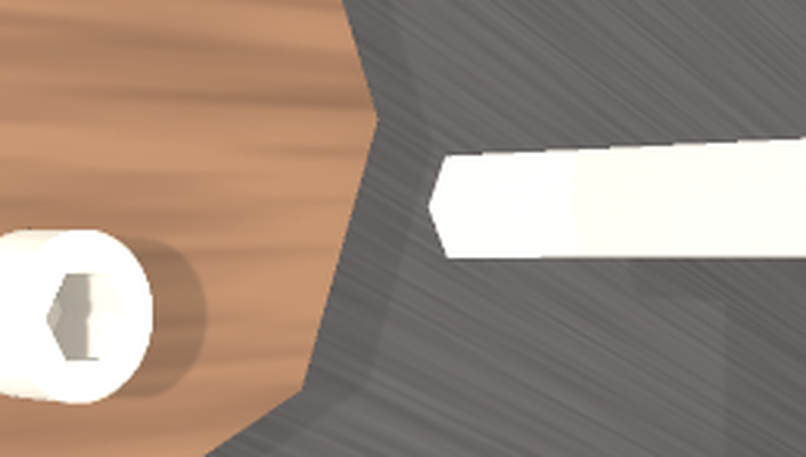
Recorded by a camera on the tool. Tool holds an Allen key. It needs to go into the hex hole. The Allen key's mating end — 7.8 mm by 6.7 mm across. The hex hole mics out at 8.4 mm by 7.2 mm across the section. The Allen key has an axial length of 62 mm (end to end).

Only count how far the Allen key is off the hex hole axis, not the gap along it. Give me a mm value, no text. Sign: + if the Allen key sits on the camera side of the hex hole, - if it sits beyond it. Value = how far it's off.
-1
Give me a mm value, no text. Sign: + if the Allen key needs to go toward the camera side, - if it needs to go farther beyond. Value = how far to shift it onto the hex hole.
1
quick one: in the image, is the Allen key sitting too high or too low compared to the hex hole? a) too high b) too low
a
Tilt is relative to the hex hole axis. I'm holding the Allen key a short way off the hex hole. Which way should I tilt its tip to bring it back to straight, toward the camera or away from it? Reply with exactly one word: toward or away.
away
